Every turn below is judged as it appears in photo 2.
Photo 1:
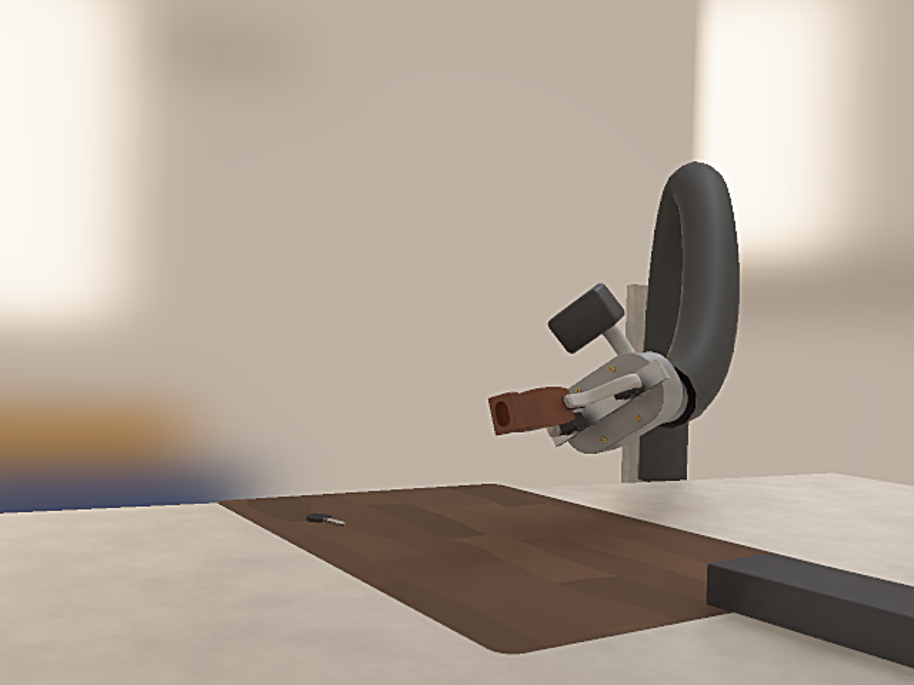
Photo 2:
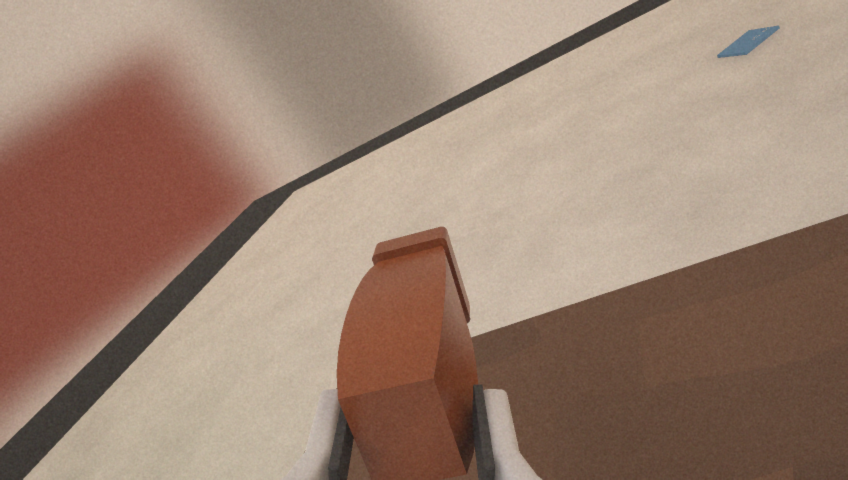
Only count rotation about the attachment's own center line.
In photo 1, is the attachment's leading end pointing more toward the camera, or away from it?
toward
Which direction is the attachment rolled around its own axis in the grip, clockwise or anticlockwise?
anticlockwise
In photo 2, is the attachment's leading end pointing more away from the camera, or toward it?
away
